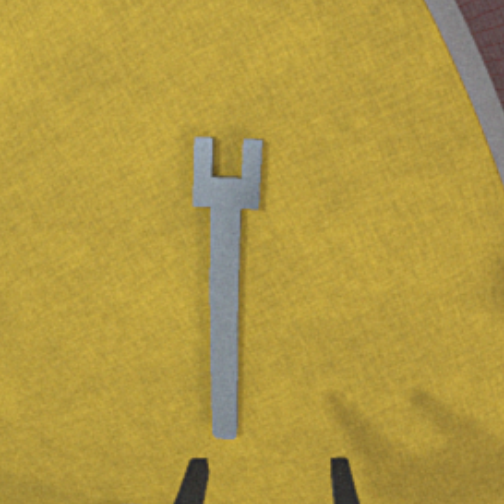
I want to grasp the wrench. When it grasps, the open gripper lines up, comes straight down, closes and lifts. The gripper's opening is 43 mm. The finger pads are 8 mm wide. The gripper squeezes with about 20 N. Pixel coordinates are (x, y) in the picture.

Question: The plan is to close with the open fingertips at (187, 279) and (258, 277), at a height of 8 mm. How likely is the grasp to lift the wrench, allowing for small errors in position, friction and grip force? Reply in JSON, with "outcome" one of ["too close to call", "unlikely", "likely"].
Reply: {"outcome": "too close to call"}
